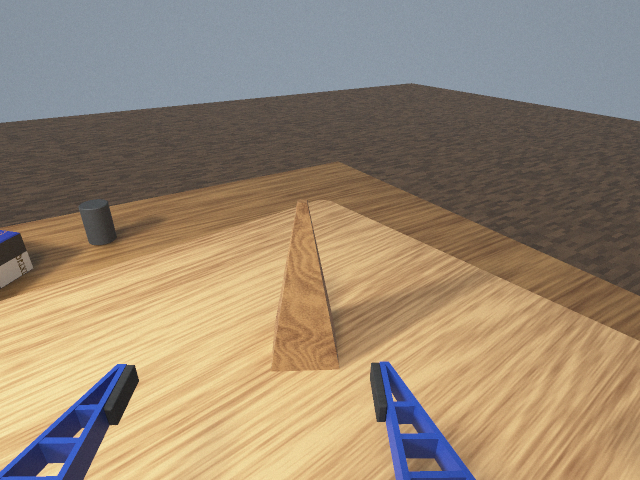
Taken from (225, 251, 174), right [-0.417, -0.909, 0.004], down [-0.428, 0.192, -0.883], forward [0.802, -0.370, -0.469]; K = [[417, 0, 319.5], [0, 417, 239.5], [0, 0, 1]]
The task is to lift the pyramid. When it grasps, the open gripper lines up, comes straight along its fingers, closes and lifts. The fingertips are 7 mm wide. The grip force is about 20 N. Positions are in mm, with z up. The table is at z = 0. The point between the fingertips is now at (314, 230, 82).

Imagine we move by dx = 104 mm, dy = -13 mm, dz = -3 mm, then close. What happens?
A finger hits the pyramid on the way in.

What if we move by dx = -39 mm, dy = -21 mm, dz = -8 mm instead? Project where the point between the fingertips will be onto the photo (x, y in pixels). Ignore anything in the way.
(387, 476)

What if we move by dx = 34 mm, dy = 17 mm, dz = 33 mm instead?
(161, 234)
